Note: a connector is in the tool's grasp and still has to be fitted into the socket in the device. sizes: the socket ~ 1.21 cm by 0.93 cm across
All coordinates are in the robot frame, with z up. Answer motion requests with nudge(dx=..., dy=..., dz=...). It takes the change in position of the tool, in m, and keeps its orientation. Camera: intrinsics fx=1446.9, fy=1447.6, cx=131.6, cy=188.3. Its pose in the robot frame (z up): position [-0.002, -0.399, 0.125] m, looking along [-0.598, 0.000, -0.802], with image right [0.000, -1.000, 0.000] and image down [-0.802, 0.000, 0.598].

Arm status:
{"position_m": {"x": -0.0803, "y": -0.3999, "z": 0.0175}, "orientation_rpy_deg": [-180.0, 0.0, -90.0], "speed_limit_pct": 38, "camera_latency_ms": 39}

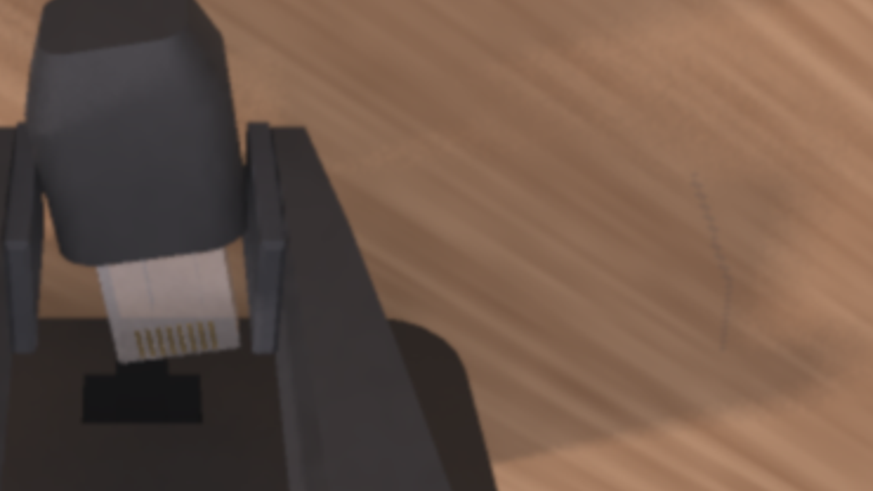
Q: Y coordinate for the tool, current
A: -0.3999 m
